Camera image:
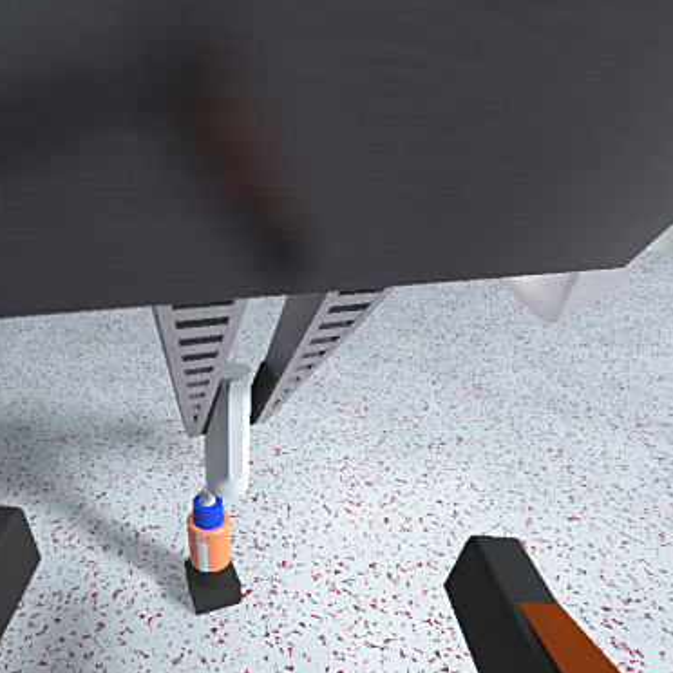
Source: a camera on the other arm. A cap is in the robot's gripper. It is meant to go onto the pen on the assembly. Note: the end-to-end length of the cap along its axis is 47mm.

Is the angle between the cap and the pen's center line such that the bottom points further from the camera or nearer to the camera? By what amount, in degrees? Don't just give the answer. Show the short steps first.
Bottom at [226, 485]
30 mm back along its center line: [226, 414]
If it were straight, that would be at [224, 416]
The difference has a component of 1.9 px further from the camera
At about 1.37 px/mm, that's 1.9 / 1.37 = 1.4 mm
Its back end leans asin(1.4 / 30) = 3° that way, so its bottom points nearer to the camera
Final answer: Nearer, 3 deg
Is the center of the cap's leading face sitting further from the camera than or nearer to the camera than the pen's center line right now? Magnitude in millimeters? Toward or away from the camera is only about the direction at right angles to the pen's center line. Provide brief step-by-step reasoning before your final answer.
Bottom at [226, 485], pen at [206, 488]
Gap along the axis ≈ 2.3 mm
Pushed straight on, it lands at [226, 490]
Its miss has a component of 3.2 px nearer to the camera
Scale that way ≈ 1.64 px/mm
Offset = 3.2 / 1.64 = 2.0 mm
Final answer: Nearer, 2.0 mm
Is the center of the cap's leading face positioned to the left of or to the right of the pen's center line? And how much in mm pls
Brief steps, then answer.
Bottom at [226, 485], pen at [206, 488]
Gap along the axis ≈ 2.3 mm
Pushed straight on, it lands at [226, 490]
Its miss has a component of 20.1 px to the right
Scale that way ≈ 2.6 px/mm
Offset = 20.1 / 2.6 = 7.7 mm
Final answer: Right, 7.7 mm
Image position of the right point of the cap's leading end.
[247, 485]
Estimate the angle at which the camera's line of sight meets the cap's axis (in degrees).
55 deg
